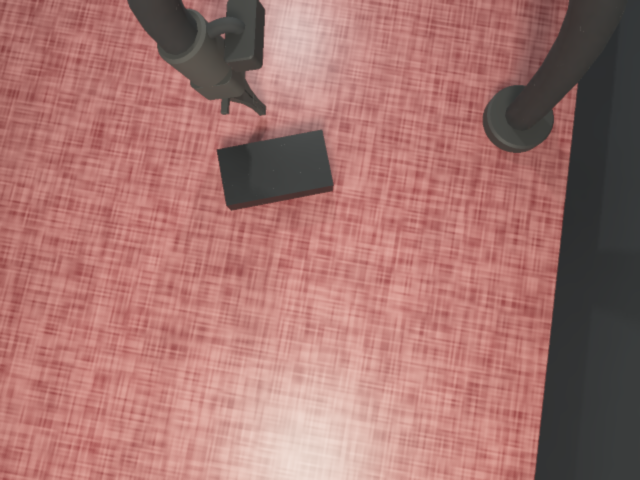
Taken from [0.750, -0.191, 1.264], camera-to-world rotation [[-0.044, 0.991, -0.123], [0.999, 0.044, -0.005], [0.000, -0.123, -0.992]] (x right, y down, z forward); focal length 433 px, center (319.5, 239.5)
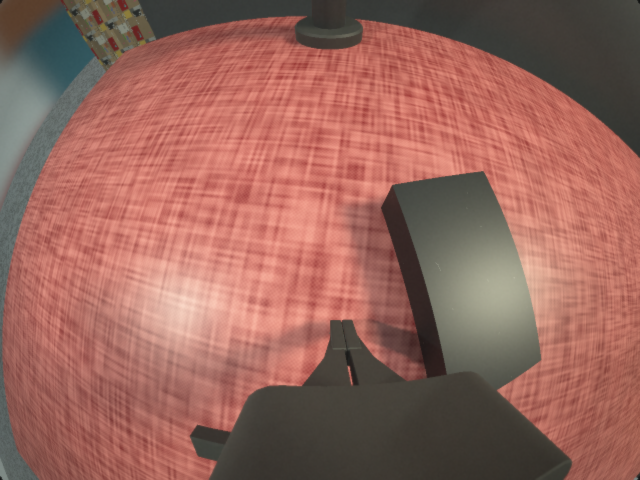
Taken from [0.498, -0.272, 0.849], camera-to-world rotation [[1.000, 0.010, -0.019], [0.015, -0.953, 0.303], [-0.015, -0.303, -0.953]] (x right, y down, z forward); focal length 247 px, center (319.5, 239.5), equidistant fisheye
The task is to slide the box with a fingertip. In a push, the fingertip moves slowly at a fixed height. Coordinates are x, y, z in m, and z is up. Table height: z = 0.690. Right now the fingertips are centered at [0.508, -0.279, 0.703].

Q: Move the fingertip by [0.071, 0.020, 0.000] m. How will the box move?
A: It slides along with almost no turn.

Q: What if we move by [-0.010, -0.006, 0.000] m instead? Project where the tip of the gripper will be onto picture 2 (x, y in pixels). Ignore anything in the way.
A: [324, 336]

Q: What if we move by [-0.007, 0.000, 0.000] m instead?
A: [328, 327]
